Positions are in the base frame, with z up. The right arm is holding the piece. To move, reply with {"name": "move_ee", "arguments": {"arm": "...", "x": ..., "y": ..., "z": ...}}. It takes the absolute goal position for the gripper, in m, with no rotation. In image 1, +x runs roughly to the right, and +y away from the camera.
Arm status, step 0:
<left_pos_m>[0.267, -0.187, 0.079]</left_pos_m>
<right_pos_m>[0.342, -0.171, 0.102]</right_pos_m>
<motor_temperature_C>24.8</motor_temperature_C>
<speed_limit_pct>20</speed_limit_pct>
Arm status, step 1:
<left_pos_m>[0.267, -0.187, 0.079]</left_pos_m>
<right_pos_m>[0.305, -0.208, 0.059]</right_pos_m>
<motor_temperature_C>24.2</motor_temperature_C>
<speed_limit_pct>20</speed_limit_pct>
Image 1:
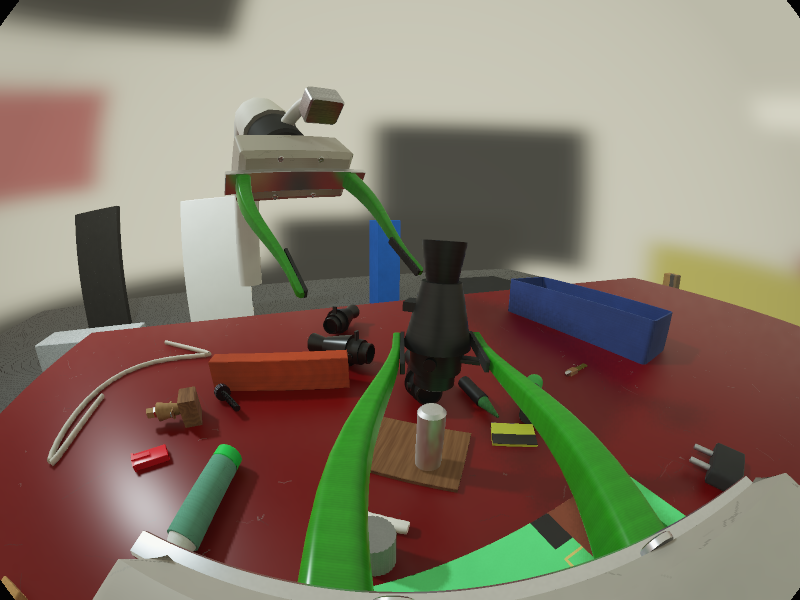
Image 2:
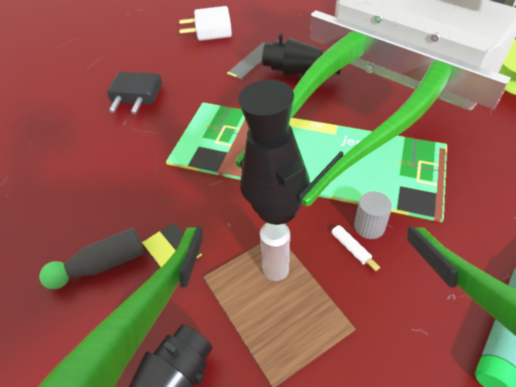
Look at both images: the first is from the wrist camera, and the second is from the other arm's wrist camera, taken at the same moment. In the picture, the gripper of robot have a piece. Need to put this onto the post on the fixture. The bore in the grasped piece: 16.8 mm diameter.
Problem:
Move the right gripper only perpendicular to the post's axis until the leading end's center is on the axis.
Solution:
{"name": "move_ee", "arguments": {"arm": "right", "x": 0.305, "y": -0.206, "z": 0.059}}
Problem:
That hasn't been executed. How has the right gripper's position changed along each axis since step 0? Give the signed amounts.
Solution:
[-0.037, -0.037, -0.043]
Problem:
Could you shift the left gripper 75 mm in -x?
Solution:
{"name": "move_ee", "arguments": {"arm": "left", "x": 0.192, "y": -0.187, "z": 0.079}}
